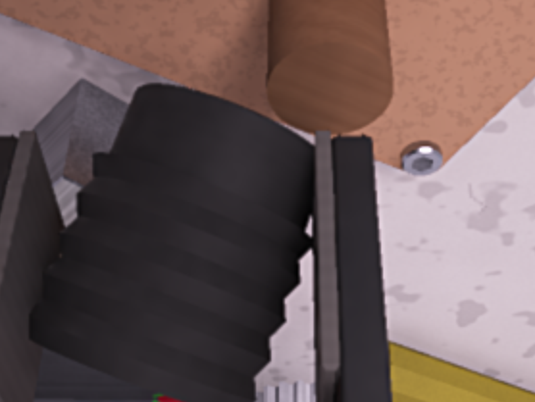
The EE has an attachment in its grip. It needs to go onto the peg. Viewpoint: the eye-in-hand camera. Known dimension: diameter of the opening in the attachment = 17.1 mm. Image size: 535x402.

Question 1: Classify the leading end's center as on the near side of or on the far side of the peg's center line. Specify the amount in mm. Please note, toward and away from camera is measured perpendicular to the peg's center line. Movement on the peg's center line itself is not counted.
near side, 0.4 mm
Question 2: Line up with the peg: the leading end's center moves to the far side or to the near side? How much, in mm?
far side, 0.4 mm
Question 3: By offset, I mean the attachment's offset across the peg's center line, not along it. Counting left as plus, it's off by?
11.8 mm
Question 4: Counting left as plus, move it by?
-11.8 mm
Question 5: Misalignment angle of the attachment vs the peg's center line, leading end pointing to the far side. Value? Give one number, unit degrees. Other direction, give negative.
-29
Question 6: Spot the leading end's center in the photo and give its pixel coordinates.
[233, 129]
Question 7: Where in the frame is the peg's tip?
[330, 91]
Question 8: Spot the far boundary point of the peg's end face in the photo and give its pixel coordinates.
[327, 135]
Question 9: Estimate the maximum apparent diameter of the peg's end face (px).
127 px
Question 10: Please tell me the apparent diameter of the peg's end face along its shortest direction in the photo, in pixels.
92 px
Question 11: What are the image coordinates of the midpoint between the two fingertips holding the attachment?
[182, 179]
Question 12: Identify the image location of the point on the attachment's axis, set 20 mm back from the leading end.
[171, 285]
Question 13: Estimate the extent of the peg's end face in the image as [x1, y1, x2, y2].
[267, 42, 393, 135]
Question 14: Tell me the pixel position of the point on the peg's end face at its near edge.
[333, 42]
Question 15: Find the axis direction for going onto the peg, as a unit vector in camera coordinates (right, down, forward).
[0.00, -0.80, 0.60]
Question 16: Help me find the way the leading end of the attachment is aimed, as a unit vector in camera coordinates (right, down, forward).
[0.36, -0.93, 0.13]
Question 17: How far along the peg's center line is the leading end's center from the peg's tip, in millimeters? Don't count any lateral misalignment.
7.1 mm
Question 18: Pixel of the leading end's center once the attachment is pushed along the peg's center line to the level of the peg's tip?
[235, 88]
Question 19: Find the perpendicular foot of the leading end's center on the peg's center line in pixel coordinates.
[331, 132]
